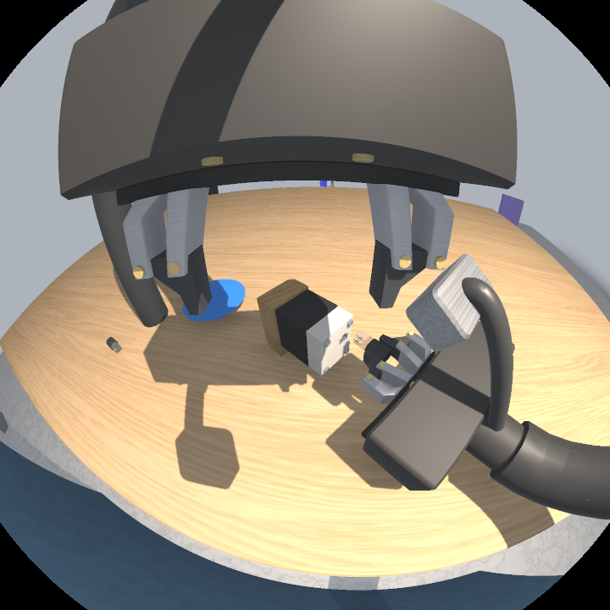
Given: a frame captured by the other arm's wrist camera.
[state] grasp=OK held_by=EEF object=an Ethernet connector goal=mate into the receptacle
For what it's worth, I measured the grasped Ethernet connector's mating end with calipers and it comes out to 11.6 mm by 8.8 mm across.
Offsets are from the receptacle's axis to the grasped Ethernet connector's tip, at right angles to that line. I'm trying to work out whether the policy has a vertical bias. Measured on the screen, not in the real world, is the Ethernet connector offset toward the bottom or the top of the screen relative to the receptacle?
Top

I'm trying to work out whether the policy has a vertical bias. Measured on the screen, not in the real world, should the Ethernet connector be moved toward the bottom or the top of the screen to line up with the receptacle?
Bottom

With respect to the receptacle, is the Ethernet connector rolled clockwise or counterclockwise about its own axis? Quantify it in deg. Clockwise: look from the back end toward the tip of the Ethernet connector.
Hard to tell from this view: probably between 4° clockwise and 32° counterclockwise. A closer look or another angle would help.

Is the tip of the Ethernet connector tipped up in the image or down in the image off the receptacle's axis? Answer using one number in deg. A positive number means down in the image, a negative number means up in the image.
-5

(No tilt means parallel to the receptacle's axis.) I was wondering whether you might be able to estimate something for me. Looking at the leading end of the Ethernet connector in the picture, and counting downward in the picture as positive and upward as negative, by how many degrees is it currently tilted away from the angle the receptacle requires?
-5°
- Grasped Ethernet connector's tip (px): (357, 336)
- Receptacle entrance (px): (343, 338)
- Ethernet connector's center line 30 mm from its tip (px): (383, 355)
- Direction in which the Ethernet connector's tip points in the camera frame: [-0.63, -0.47, 0.62]
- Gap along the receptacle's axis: 10.5 mm
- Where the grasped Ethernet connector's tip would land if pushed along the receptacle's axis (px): (348, 330)
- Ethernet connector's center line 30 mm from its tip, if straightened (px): (385, 352)
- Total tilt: 6°
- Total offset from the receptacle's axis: 8.4 mm
